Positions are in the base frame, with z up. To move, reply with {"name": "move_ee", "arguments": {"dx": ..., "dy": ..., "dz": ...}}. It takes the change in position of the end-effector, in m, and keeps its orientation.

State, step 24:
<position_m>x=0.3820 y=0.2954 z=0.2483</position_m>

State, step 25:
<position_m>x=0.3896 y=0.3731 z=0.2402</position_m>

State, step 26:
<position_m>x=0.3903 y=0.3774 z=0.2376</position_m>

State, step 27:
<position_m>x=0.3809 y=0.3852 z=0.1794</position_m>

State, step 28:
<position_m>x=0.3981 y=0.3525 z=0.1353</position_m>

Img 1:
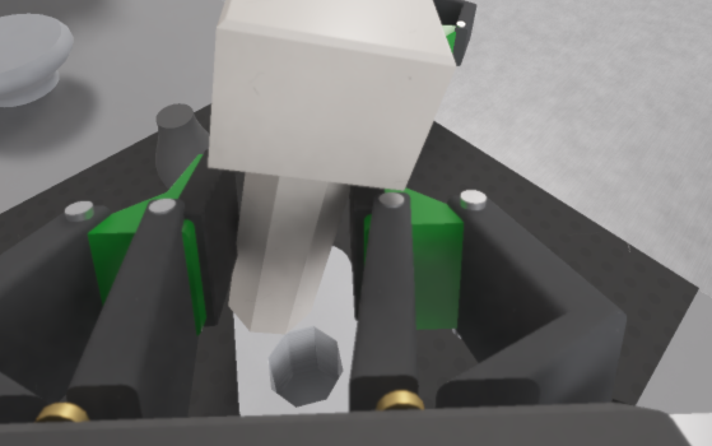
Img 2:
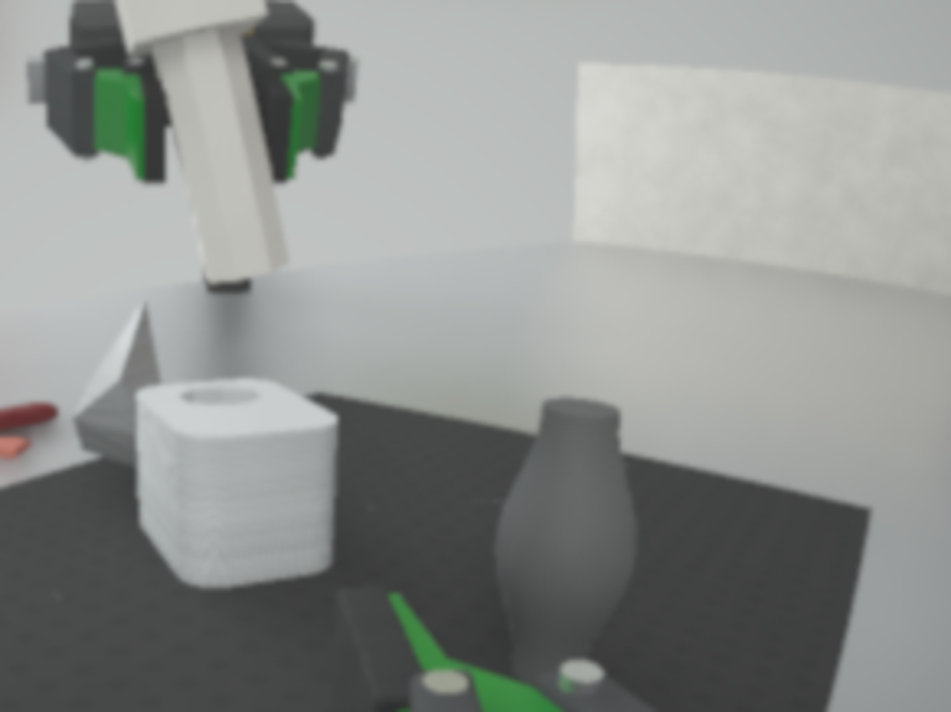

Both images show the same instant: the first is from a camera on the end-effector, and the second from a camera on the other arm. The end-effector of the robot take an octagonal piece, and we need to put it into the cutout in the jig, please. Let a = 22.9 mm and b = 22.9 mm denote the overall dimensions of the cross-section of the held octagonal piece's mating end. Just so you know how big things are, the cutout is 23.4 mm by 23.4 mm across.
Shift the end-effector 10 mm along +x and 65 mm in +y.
{"name": "move_ee", "arguments": {"dx": 0.0100, "dy": 0.0650, "dz": 0.0000}}

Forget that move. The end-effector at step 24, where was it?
x=0.3820 y=0.2954 z=0.2483
